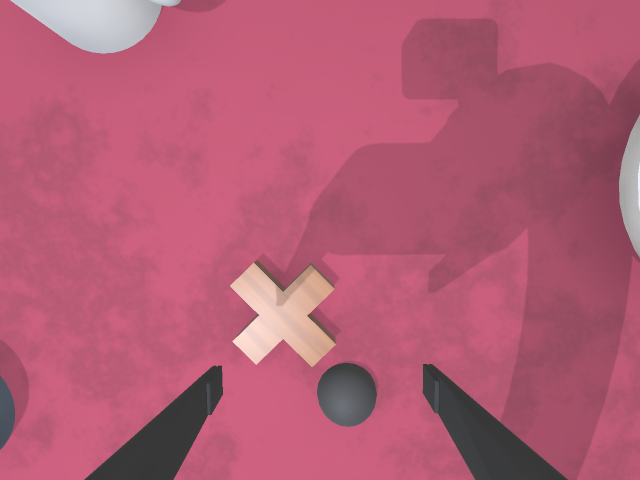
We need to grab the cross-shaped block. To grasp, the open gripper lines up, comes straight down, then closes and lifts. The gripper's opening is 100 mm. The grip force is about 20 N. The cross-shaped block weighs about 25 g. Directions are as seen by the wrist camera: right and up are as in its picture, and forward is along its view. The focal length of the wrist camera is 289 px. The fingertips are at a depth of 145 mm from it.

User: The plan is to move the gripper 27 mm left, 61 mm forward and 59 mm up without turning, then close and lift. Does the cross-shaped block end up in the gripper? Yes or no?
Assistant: No
